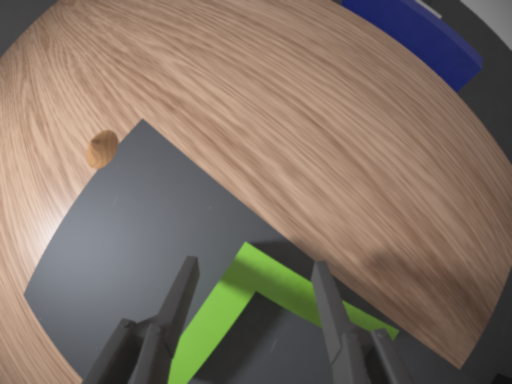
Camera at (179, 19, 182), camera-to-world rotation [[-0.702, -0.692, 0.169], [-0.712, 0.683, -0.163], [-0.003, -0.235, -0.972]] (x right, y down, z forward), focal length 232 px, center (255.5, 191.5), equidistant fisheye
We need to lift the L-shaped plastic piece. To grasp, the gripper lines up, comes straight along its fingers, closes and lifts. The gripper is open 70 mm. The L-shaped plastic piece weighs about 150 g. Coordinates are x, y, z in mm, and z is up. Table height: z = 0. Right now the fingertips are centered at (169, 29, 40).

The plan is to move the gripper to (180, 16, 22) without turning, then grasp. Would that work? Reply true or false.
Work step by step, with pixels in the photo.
Open fingertips: (208, 241) and (309, 244)
Their height above the table: 22 mm
Way in: clear.
The fingers overlap it by 15 mm from their tips.
They meet a corner or a slope.
That's too steep for friction to hold.
Answer: false

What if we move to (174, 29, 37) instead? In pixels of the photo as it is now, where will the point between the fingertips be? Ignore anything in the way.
(249, 263)

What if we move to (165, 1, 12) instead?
(287, 243)
